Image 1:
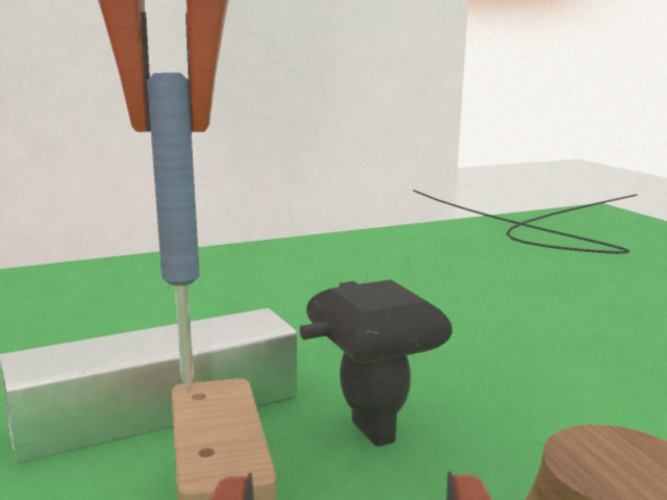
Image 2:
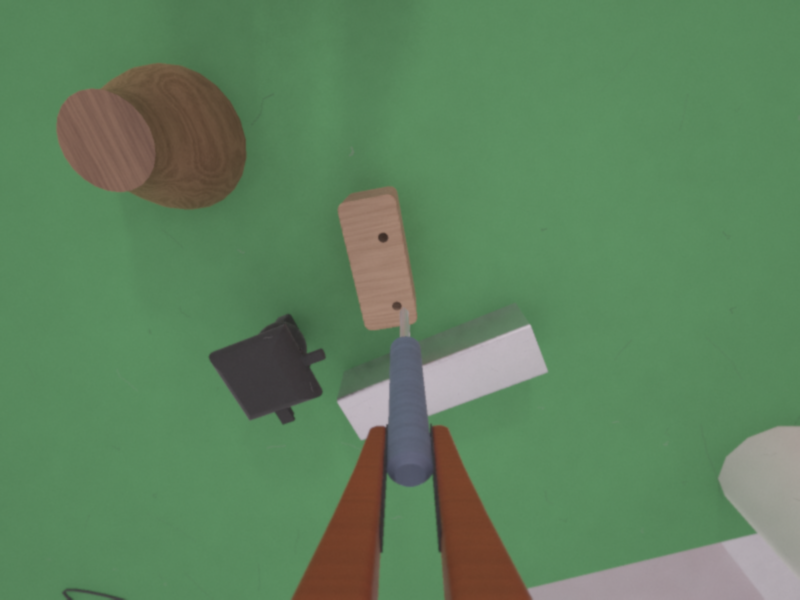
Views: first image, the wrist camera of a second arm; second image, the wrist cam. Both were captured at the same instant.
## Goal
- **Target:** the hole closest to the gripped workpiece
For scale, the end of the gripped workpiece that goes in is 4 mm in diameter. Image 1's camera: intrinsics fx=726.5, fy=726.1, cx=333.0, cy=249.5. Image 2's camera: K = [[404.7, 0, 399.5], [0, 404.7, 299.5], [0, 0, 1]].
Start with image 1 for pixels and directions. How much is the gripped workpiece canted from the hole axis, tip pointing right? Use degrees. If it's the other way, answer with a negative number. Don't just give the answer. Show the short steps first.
Tip at [188, 392]
50 mm back along its center line: [178, 241]
If it were straight, that would be at [181, 242]
The difference has a component of 2.8 px left
At about 3.4 px/mm, that's 2.8 / 3.4 = 0.8 mm
Its tail end leans asin(0.8 / 50) = 1° that way, so its tip points right
So: +1
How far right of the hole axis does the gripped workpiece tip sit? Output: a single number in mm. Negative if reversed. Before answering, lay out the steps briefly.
Tip at [188, 392], hole at [198, 396]
Gap along the axis ≈ 1.5 mm
Pushed straight in, it lands at [188, 396]
Its miss has a component of 10.2 px left
Scale that way ≈ 3.19 px/mm
Offset = 10.2 / 3.19 = 3.2 mm
So: -3.2
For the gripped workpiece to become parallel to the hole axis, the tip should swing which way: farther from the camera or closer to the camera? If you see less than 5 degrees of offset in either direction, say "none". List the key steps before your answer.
If it were straight, the gripped workpiece would be seen about 63° from end-on
It's seen about 64° from end-on
Its tail end leans 64 - 63 = 1° farther from the camera, so its tip points closer to the camera
So: none
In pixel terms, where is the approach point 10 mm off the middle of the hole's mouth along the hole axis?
[197, 368]
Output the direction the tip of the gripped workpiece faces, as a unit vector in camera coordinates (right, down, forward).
[0.01, 0.96, 0.27]
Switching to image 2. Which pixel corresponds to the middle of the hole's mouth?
[396, 306]
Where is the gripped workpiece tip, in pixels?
[403, 307]
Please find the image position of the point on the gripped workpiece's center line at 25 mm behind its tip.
[404, 332]
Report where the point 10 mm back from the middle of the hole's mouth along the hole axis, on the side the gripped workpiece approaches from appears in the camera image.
[396, 314]
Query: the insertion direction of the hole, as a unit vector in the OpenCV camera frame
[0.01, -0.38, 0.93]
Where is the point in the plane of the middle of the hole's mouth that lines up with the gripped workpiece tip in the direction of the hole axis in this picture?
[403, 306]
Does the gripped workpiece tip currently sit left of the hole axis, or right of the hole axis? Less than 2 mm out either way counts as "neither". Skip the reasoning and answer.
Right
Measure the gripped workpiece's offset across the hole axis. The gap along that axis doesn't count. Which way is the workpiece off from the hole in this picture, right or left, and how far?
Right, 3.2 mm
